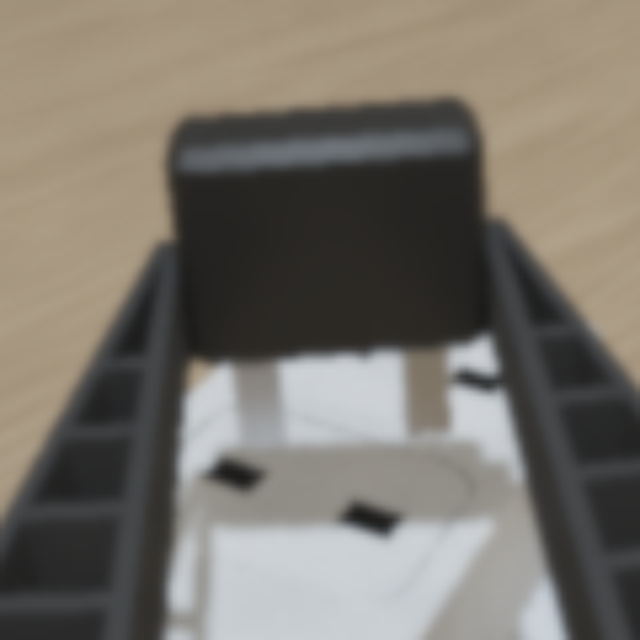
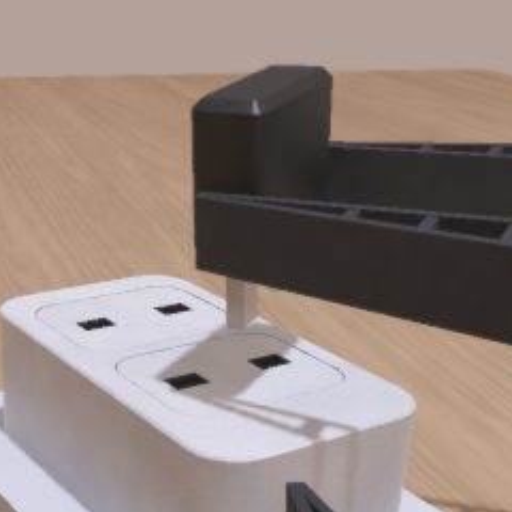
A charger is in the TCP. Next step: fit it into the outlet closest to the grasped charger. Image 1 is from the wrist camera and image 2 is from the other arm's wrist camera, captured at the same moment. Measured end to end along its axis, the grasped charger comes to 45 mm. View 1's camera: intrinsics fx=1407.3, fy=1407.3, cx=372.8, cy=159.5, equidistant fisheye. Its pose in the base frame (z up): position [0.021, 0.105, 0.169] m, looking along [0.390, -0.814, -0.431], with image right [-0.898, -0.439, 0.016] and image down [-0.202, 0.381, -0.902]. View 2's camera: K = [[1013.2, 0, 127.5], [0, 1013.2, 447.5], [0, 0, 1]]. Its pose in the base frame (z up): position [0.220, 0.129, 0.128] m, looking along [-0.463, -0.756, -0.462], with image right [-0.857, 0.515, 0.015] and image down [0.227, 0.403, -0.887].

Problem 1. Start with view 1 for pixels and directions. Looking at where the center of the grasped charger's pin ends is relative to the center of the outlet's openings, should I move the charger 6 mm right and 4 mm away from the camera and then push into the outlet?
Not yet. That move goes the wrong way. Tilt the charger's back end 4° right and 2° toward the camera, pivoting on its bottom. Roll it 30° clockwise, as seen from its back end. Move the charger 6 mm left and 4 mm away from the camera. Then push it straight in.
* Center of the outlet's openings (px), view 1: [300, 496]
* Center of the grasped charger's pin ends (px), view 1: [346, 435]
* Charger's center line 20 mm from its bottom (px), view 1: [336, 306]
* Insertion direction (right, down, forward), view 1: [-0.02, 0.90, 0.43]
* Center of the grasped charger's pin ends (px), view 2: [262, 305]
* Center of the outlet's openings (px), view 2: [228, 371]
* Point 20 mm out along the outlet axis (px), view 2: [234, 281]
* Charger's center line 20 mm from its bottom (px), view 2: [263, 212]
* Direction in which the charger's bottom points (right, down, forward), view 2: [0.05, 0.87, 0.50]
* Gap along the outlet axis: 14 mm
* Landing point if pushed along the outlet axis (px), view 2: [257, 365]
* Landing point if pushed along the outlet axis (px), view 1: [345, 514]

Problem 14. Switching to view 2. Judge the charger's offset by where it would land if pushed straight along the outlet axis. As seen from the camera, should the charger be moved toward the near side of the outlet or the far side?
near

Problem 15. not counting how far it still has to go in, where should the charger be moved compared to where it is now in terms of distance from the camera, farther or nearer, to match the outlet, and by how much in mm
nearer, 4 mm
